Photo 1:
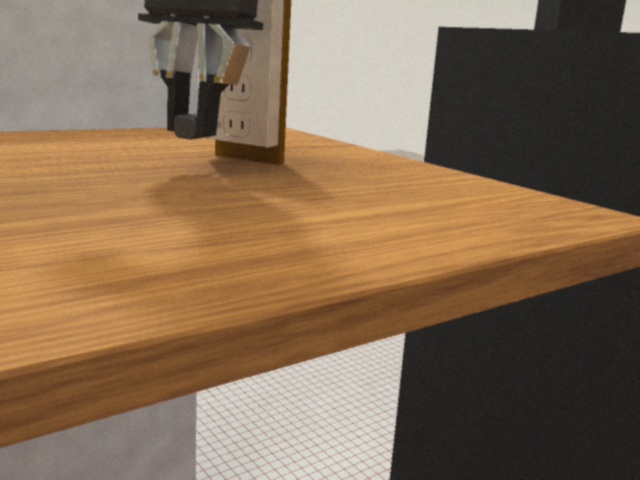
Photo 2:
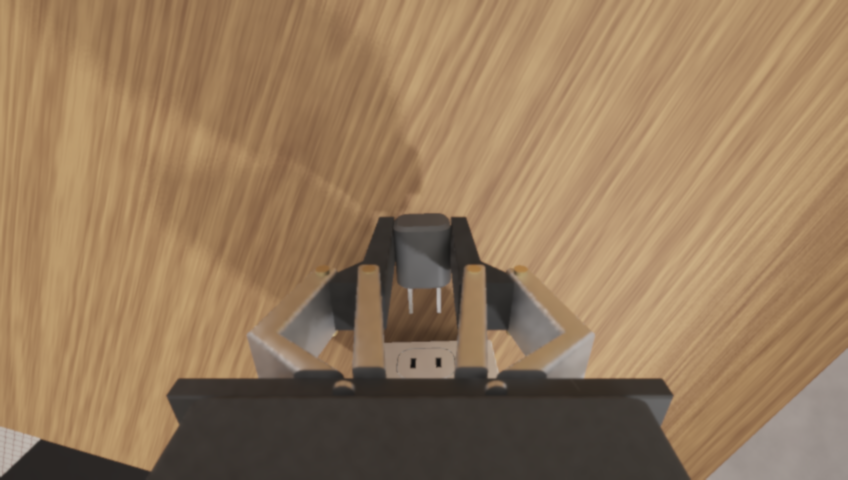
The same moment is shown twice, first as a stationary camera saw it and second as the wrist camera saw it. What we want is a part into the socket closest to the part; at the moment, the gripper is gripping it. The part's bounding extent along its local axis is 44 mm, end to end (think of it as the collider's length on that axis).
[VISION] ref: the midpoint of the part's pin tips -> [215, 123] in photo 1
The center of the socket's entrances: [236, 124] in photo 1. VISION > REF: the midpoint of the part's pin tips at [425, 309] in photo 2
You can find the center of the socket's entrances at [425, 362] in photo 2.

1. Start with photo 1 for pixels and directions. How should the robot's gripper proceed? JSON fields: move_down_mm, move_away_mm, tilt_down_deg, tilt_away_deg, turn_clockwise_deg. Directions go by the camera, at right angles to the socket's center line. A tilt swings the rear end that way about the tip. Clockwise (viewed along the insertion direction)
{"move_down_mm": 3.2, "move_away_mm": 0.0, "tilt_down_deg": 0, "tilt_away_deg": 0, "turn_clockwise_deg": 0}
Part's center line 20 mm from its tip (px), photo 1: [201, 125]
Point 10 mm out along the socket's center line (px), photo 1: [230, 125]
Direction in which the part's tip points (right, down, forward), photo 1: [0.44, -0.23, 0.87]
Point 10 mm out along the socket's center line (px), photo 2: [425, 346]
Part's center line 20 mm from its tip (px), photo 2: [423, 271]
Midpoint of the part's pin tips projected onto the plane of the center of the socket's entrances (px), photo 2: [427, 366]
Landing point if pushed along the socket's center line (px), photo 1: [235, 120]
